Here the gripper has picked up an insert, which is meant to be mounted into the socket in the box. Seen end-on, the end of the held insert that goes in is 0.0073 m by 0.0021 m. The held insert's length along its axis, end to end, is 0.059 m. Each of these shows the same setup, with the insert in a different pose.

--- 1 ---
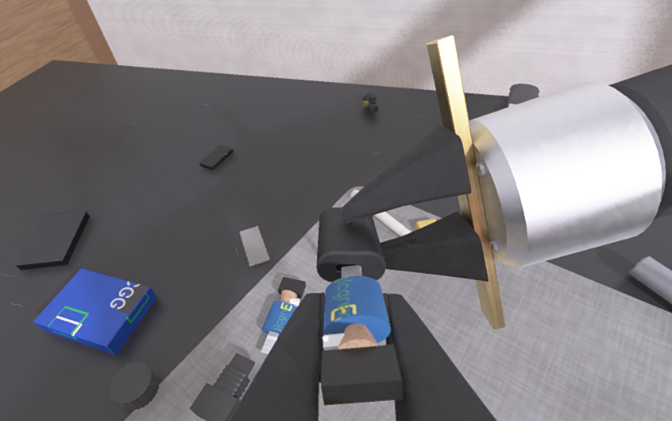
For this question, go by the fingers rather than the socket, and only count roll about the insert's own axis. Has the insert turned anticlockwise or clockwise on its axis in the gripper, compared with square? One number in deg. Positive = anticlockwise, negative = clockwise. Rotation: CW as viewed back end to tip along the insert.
+8
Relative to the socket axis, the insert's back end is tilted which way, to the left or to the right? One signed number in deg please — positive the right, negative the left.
-1
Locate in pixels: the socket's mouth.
(346, 268)
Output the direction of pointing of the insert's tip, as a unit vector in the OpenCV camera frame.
[0.03, -0.38, 0.92]

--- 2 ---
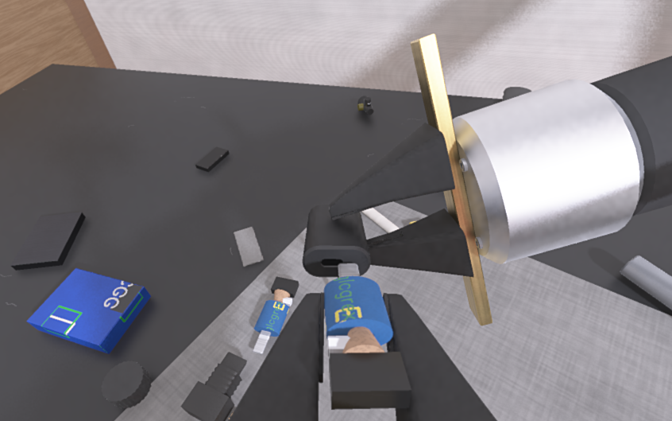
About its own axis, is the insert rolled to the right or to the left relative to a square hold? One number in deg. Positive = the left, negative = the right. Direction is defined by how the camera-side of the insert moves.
0
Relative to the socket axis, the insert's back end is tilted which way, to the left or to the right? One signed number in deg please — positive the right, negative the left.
+2
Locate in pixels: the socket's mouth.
(332, 262)
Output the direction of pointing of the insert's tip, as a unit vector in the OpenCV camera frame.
[-0.03, -0.43, 0.90]

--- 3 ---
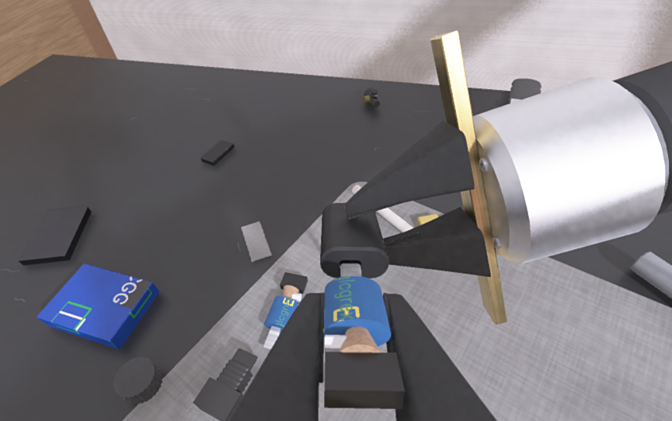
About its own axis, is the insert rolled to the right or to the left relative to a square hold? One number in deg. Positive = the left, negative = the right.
0
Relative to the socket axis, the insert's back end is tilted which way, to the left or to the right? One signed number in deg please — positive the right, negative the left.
0
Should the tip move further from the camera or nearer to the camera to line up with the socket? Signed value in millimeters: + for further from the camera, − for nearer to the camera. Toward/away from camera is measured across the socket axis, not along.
0
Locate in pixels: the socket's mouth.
(350, 264)
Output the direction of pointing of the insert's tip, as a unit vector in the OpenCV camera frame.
[0.01, -0.43, 0.90]
